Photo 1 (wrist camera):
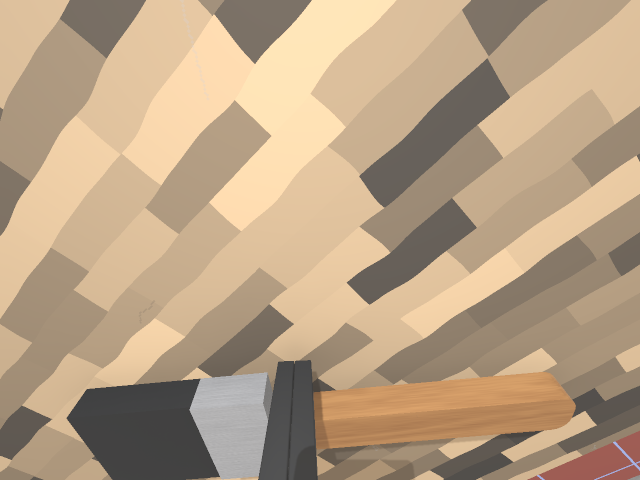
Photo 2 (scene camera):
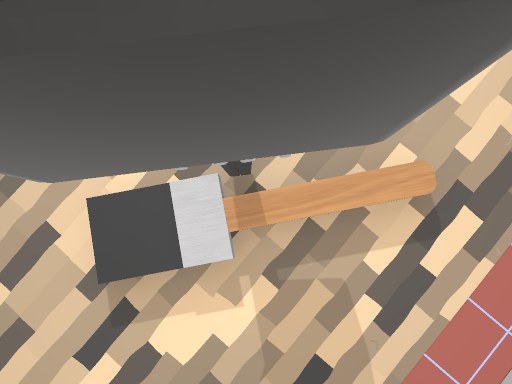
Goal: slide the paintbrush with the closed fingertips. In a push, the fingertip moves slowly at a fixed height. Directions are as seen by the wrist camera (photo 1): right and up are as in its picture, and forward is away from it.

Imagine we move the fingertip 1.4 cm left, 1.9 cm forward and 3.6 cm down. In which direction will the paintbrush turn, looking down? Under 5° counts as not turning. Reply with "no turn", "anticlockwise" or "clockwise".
no turn

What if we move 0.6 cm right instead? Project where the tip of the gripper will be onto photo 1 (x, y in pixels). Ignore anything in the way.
[314, 376]

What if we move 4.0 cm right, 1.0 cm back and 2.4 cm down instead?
[418, 465]

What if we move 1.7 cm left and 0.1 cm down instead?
[247, 380]
